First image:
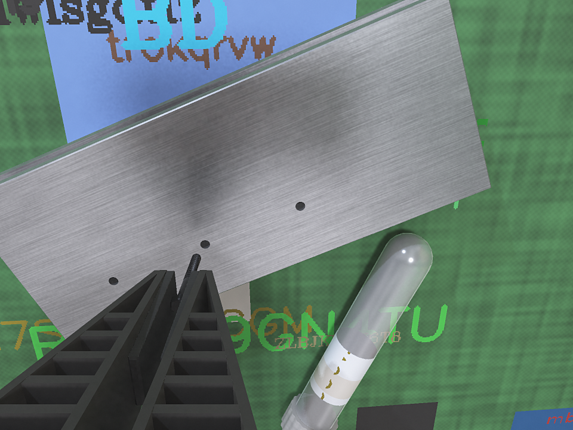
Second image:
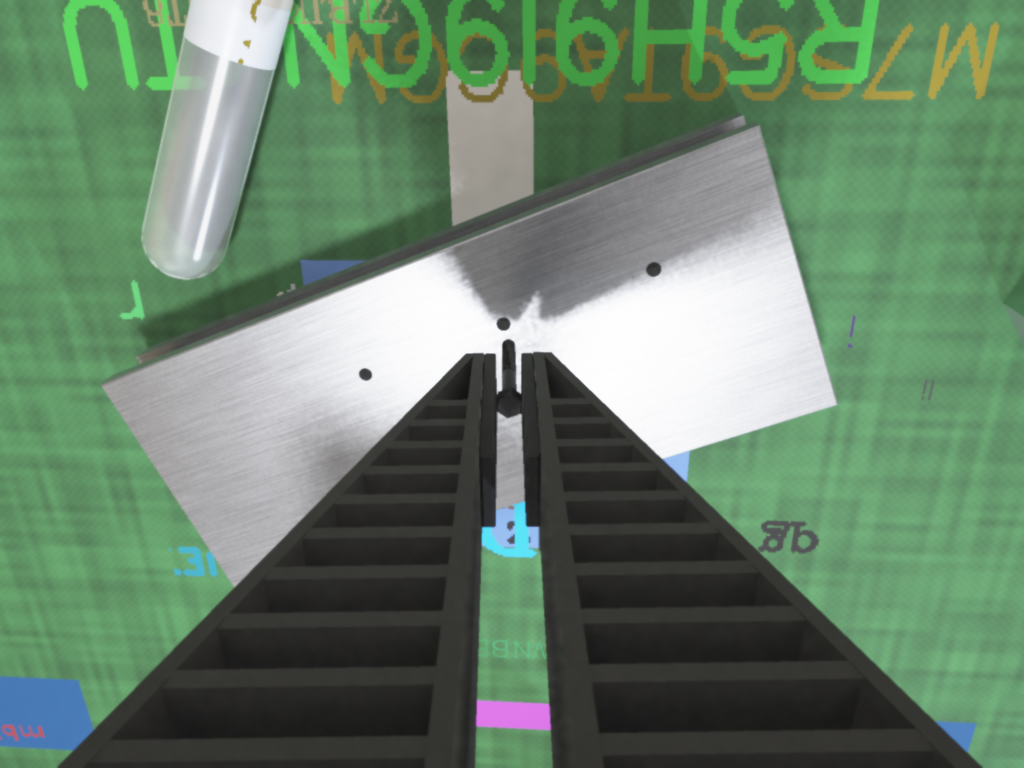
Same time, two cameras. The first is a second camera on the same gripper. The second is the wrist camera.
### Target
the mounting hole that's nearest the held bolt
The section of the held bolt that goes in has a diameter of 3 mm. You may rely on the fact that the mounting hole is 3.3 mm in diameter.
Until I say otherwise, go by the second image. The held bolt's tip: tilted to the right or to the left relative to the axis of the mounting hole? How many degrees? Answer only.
5 degrees left

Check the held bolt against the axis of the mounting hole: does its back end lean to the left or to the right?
right

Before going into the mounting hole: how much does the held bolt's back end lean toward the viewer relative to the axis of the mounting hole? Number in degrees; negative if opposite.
-1

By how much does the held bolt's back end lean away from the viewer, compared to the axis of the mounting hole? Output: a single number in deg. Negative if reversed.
+1

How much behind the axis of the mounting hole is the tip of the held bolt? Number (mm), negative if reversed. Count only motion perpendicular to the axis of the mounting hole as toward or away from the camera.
+0.5
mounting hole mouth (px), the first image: (205, 244)
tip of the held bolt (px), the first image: (196, 257)
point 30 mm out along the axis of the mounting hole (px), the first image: (197, 295)
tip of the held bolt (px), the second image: (508, 345)
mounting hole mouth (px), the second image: (503, 324)
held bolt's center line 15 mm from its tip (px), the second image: (508, 376)
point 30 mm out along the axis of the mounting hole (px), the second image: (490, 379)
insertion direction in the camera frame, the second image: [0.08, -0.41, 0.91]
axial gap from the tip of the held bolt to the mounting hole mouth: 10.1 mm
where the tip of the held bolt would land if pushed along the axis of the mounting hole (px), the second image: (512, 328)
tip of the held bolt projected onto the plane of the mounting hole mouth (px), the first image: (199, 242)

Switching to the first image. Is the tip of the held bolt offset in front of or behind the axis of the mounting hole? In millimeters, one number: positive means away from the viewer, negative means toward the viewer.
-0.5
